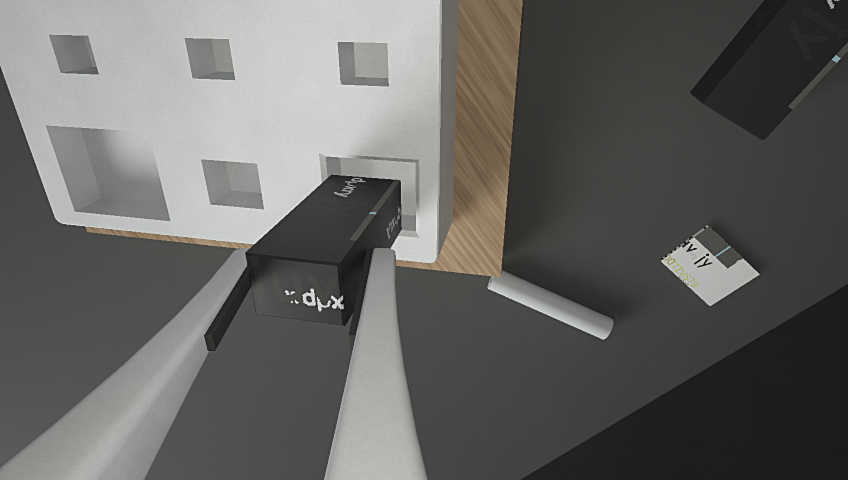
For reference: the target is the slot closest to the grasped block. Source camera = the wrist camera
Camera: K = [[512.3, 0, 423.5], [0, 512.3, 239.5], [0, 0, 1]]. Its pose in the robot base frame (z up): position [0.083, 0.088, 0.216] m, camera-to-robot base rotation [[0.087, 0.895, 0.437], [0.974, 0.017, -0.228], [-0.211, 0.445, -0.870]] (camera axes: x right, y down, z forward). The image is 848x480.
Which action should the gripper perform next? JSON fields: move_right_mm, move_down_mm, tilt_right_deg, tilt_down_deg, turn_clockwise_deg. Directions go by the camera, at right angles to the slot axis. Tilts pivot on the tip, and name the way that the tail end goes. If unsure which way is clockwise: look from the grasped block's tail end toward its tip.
{"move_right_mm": 0.6, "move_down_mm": -1.5, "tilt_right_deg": 0, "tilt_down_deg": 0, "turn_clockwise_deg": 0}
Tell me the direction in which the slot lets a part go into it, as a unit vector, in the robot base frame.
[0.00, 0.00, -1.00]
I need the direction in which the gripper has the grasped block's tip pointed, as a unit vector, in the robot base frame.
[0.00, 0.00, -1.00]
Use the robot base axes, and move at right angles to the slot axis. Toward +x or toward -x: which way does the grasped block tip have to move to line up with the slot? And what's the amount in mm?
-x, 1 mm
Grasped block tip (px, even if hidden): [367, 201]
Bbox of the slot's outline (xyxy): [323, 157, 415, 233]
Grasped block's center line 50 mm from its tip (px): [311, 270]
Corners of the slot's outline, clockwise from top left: [323, 157], [414, 164], [415, 233], [330, 225]
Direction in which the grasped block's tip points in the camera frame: [0.21, -0.45, 0.87]
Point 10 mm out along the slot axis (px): [361, 206]
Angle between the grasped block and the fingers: 12.2°
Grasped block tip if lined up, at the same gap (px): [368, 198]
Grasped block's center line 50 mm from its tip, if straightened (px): [311, 270]
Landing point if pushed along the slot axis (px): [368, 199]
